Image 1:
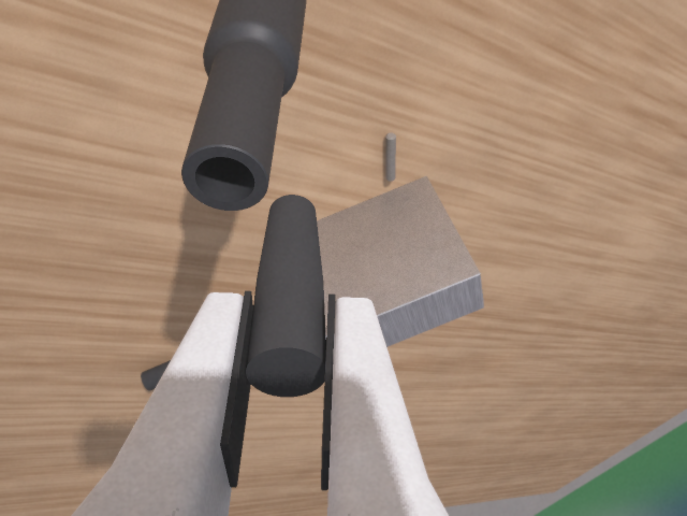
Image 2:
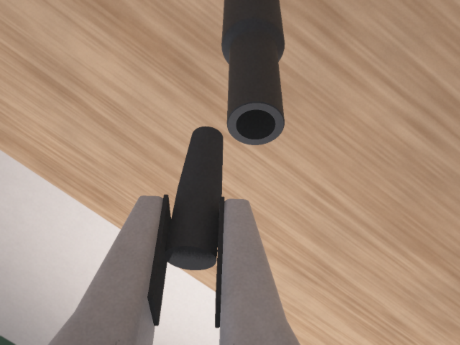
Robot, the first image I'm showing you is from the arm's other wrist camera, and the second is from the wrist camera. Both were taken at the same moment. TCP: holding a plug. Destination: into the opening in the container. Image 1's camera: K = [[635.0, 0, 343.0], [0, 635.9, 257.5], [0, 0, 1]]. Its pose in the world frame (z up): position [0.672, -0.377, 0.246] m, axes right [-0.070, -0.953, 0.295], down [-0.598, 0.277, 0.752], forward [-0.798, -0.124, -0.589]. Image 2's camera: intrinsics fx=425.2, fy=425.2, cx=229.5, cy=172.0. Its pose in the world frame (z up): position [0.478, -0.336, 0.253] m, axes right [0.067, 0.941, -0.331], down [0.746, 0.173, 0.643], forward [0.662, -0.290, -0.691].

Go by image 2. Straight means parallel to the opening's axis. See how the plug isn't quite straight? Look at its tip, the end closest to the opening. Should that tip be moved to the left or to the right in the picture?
Left
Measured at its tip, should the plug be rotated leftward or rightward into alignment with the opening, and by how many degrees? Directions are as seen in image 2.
Leftward, 3°
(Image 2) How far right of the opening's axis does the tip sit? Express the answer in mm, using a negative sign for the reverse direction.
-16
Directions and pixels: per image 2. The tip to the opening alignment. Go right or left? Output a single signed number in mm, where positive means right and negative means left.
16
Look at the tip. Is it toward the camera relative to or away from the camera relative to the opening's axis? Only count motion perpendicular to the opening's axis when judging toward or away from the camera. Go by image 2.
toward
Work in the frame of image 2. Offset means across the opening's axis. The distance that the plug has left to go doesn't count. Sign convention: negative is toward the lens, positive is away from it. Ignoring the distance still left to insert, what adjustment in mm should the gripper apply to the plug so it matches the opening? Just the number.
2
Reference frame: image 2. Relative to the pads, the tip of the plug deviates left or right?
right
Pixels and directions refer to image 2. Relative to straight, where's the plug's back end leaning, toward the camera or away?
It's leaning away from the camera.
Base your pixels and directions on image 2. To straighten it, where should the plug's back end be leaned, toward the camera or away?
It should be leaned toward the camera.
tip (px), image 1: (292, 213)
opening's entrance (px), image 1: (225, 180)
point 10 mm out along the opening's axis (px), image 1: (218, 209)
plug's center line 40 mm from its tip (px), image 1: (287, 352)
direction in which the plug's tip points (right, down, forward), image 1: [-0.04, -0.68, 0.73]
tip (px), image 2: (207, 137)
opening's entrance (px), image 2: (255, 125)
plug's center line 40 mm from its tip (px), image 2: (192, 243)
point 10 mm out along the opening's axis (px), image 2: (256, 144)
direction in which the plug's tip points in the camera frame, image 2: [0.07, -0.79, 0.62]
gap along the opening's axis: 9 mm
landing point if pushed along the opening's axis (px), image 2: (208, 120)
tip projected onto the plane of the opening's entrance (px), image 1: (295, 187)
